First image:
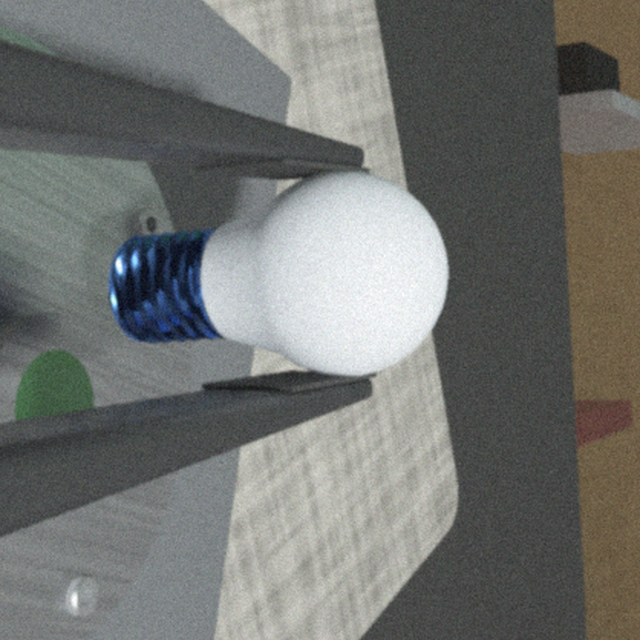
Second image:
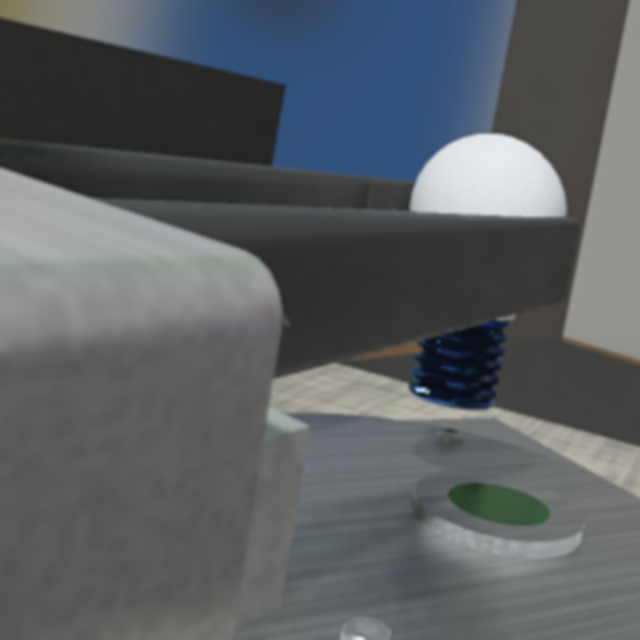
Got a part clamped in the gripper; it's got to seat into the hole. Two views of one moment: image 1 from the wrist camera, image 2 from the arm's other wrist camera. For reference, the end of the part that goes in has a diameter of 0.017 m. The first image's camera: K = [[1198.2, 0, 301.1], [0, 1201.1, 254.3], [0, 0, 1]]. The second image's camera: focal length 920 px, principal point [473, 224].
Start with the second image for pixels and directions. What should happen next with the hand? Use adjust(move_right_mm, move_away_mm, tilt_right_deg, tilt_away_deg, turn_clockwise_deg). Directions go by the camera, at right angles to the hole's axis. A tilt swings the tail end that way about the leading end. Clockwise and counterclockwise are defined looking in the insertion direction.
adjust(12.1, -14.1, 0, -3, 0)
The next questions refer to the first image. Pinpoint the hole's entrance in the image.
[56, 407]
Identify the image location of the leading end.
[138, 290]
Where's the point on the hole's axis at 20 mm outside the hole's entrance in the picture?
[158, 408]
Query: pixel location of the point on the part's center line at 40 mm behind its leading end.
[373, 270]
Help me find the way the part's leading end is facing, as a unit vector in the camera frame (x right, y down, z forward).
[-0.88, 0.08, 0.47]
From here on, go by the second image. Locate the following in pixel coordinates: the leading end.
[450, 398]
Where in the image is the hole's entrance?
[499, 503]
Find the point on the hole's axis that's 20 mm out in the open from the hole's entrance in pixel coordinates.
[521, 390]
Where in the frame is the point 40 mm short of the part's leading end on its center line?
[493, 188]
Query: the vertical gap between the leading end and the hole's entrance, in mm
12.4 mm
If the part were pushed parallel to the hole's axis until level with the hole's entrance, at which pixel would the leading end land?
[438, 462]
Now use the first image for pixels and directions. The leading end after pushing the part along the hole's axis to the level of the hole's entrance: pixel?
[77, 293]
